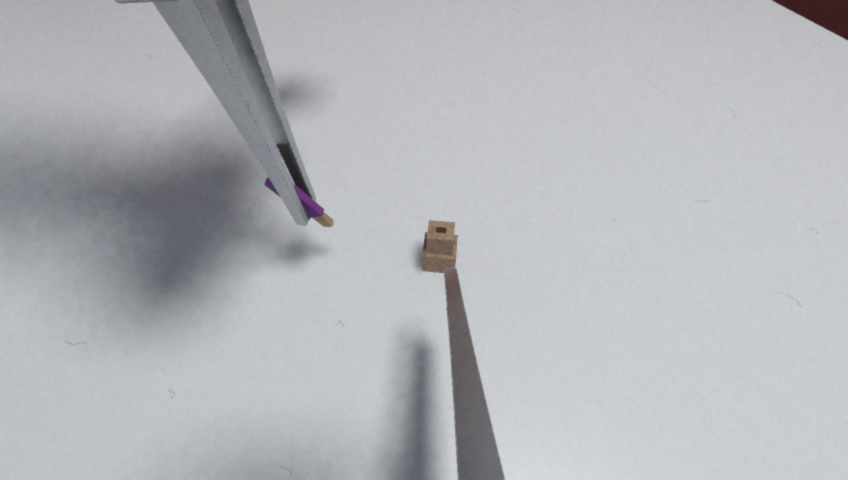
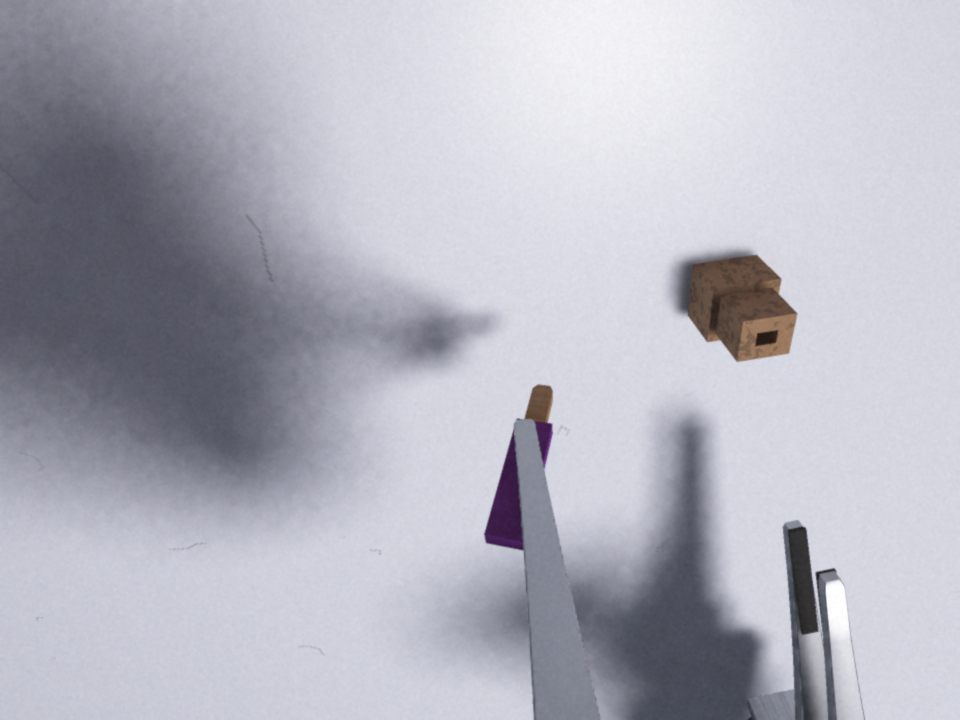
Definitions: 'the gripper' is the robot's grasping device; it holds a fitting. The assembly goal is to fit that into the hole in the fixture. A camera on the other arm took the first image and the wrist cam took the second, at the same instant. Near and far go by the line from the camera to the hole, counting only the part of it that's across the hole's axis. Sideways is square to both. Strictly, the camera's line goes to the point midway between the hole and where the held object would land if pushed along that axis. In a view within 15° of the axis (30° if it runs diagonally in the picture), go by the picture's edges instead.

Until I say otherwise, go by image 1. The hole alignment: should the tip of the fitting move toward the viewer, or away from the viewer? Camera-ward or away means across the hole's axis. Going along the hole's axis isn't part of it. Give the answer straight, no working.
Toward

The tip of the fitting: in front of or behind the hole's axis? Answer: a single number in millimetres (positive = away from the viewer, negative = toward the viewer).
9.6

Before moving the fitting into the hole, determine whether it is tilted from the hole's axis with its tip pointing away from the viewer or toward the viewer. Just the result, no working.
Away

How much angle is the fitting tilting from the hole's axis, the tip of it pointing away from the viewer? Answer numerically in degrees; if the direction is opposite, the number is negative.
6

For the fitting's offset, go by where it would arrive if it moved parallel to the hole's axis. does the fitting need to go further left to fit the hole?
no

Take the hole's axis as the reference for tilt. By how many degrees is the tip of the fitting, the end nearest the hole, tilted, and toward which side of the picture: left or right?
26° to the right

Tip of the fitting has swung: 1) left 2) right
2

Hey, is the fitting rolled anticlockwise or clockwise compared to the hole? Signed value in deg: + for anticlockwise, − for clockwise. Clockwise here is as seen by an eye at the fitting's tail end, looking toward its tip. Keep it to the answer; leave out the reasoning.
0

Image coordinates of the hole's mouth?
[441, 230]

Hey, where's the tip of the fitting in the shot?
[330, 225]

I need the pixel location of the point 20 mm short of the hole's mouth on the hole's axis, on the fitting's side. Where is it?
[442, 200]

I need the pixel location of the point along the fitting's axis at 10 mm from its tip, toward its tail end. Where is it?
[317, 214]

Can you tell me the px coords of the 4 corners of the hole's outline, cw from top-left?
[436, 226], [446, 227], [446, 233], [435, 232]

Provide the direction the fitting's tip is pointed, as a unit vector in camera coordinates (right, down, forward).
[0.41, 0.44, 0.80]

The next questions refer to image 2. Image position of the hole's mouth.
[766, 338]

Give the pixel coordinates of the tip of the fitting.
[544, 387]

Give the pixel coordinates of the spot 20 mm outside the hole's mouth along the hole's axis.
[813, 392]

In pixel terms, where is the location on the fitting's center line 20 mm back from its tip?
[525, 461]

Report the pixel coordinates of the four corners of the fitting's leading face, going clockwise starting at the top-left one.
[538, 384], [550, 385], [550, 391], [538, 389]

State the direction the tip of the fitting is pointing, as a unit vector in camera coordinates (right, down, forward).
[0.25, -0.73, 0.63]

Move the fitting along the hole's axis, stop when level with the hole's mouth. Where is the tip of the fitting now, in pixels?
[543, 385]

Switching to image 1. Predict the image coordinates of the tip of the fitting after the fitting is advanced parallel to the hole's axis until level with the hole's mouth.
[331, 226]
